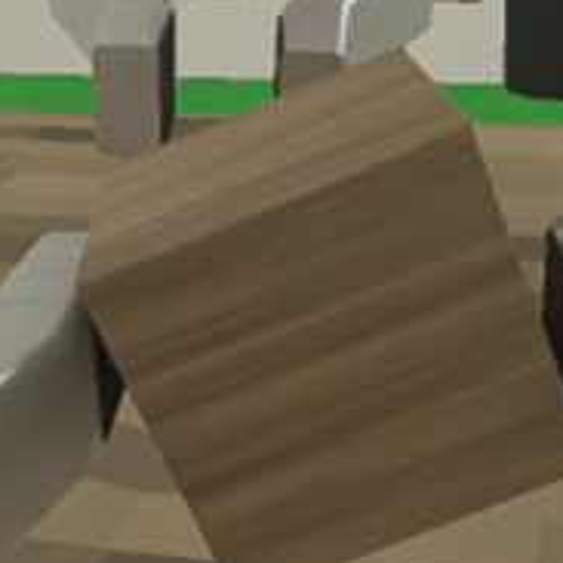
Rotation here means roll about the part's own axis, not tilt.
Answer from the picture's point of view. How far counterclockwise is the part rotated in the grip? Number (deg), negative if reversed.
+21

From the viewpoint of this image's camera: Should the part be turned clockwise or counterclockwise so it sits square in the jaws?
Clockwise

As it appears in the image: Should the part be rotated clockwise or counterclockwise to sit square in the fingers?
Clockwise

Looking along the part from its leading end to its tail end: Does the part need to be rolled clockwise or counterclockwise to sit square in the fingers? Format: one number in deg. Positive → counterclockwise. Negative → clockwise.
+21
